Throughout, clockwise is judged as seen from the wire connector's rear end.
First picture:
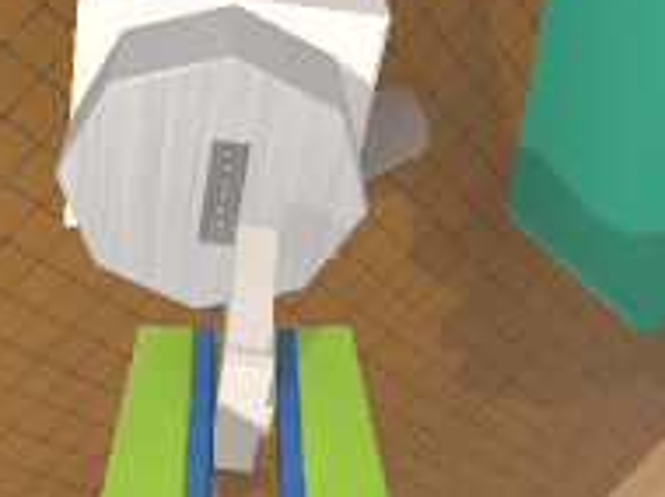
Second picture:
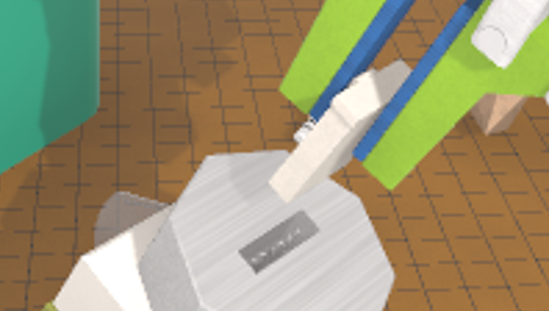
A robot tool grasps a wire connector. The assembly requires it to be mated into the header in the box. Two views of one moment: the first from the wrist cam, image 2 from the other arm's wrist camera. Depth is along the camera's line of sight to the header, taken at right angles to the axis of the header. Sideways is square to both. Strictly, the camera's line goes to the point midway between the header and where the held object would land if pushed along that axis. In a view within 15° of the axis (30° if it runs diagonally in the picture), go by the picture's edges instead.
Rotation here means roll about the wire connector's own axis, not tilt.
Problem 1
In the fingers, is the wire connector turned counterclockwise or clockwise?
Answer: clockwise
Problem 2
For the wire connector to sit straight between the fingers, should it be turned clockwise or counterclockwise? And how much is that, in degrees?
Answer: counterclockwise, 6.9°
